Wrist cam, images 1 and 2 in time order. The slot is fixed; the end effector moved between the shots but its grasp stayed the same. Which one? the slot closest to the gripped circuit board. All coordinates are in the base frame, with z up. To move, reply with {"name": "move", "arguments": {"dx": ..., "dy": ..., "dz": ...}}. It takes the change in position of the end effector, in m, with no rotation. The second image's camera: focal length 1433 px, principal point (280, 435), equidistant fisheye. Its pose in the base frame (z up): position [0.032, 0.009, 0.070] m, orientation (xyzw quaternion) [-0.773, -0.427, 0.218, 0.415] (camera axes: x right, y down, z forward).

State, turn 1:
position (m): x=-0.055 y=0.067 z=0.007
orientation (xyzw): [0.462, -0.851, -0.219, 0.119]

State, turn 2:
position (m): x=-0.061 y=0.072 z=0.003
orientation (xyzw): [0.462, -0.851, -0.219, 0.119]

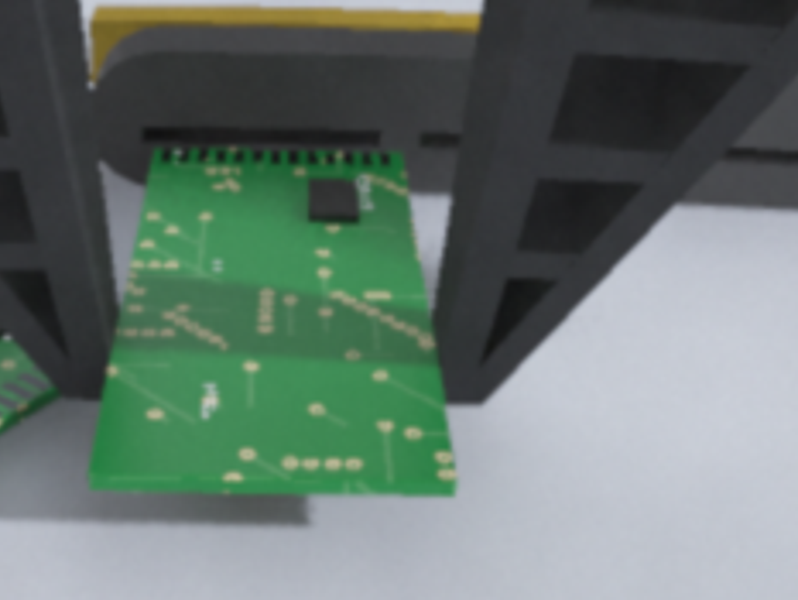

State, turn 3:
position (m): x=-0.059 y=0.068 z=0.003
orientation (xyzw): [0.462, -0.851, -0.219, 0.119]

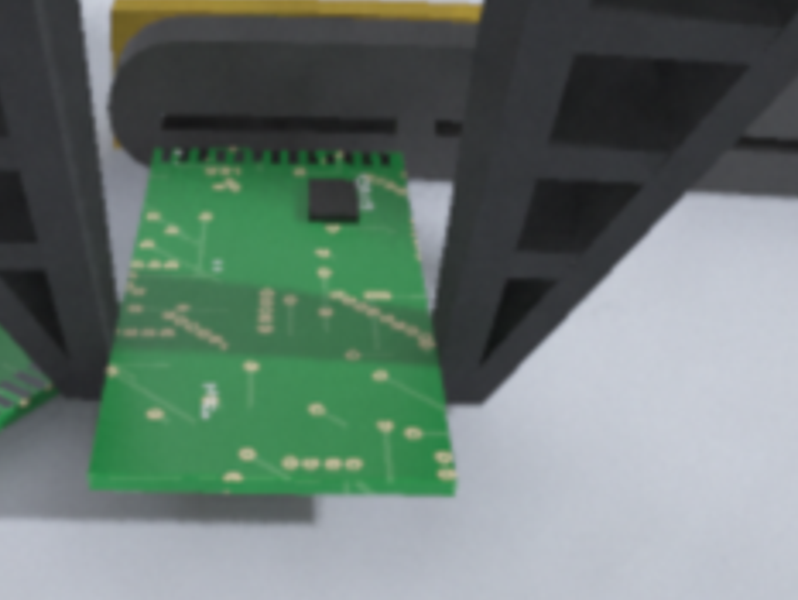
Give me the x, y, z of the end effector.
x=-0.059 y=0.068 z=0.003
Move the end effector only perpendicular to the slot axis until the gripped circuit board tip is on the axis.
{"name": "move", "arguments": {"dx": 0.000, "dy": 0.000, "dz": 0.000}}
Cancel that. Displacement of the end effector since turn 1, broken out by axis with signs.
x=-0.004 y=0.001 z=-0.004
